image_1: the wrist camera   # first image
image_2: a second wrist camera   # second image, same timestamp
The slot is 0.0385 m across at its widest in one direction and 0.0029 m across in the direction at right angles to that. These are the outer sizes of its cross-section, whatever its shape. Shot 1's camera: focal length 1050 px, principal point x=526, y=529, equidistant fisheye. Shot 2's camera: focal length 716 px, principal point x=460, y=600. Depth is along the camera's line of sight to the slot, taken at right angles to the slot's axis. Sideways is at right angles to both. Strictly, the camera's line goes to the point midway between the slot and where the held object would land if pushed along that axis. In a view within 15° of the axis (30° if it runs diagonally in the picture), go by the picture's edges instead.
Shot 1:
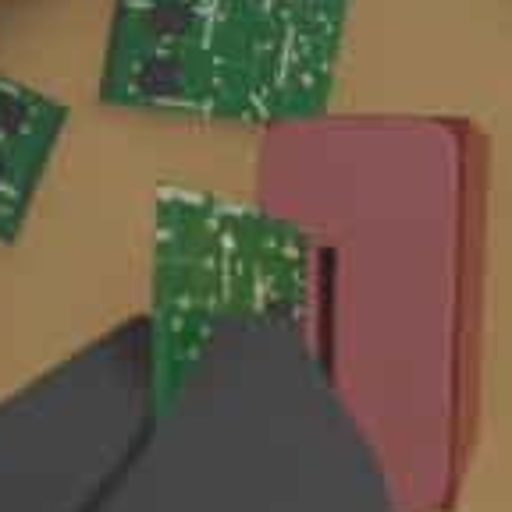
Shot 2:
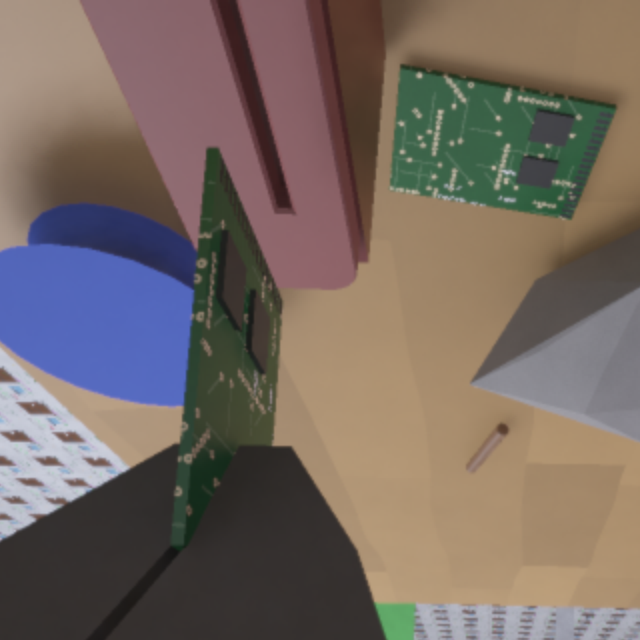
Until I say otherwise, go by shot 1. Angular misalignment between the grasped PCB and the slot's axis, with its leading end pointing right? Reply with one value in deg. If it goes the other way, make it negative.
0
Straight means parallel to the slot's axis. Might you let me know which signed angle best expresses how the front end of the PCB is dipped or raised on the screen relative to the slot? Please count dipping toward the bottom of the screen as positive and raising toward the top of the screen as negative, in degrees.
+7°
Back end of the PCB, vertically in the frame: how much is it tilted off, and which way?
7°, up
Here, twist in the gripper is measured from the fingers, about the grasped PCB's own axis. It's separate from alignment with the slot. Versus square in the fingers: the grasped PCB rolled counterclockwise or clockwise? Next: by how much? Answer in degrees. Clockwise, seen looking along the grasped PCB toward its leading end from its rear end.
clockwise, 1 degree
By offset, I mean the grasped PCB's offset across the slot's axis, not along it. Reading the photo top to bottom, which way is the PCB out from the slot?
Toward the top
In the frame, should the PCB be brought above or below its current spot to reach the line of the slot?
Below
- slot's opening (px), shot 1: x=323, y=365
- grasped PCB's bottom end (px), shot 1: x=298, y=353
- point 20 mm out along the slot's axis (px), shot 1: x=294, y=386
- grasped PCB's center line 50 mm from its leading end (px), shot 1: x=179, y=370
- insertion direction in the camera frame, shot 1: [0.03, -0.31, 0.95]
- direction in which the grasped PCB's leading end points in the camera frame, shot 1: [0.03, -0.20, 0.98]
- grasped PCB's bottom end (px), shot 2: x=251, y=235
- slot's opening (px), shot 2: x=258, y=117
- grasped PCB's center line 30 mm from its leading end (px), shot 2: x=237, y=411
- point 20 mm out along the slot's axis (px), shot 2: x=244, y=219
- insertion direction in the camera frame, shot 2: [0.04, -0.96, 0.27]
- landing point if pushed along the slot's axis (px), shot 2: x=263, y=143
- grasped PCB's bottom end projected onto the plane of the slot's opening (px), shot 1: x=325, y=336
